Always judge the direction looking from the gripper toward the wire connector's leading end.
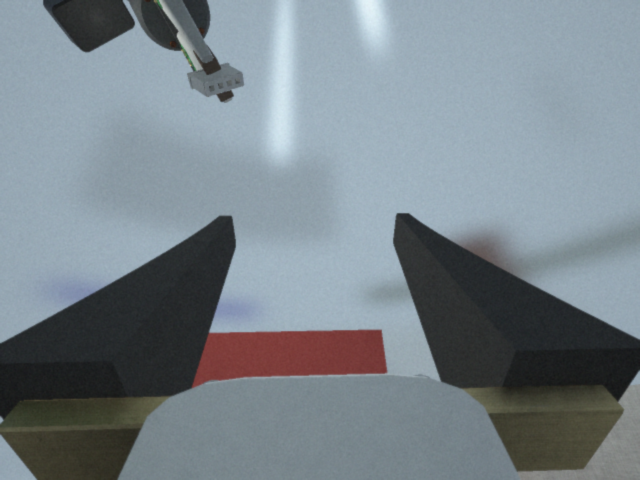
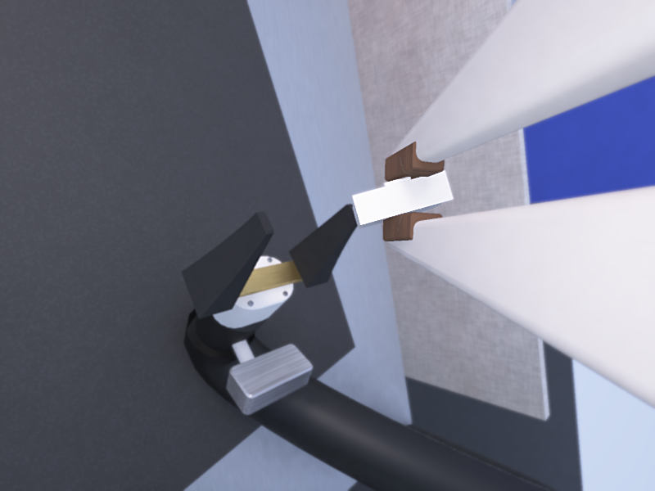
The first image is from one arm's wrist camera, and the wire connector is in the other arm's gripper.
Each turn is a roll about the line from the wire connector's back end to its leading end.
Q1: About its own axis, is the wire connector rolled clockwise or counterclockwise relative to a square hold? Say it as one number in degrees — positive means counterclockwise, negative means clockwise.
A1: 17

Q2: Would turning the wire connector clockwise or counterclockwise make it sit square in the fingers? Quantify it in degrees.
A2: clockwise, 17°
